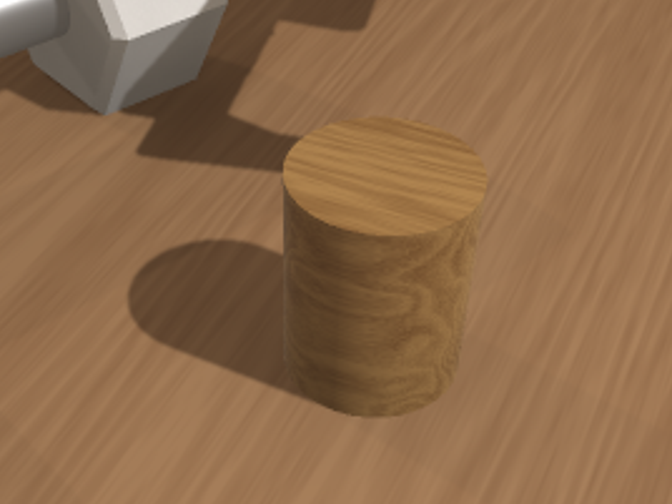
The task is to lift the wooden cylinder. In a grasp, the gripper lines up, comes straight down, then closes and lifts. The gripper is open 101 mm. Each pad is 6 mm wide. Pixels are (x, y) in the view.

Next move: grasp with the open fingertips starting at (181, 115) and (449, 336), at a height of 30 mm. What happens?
It's held firmly, and lifts cleanly.
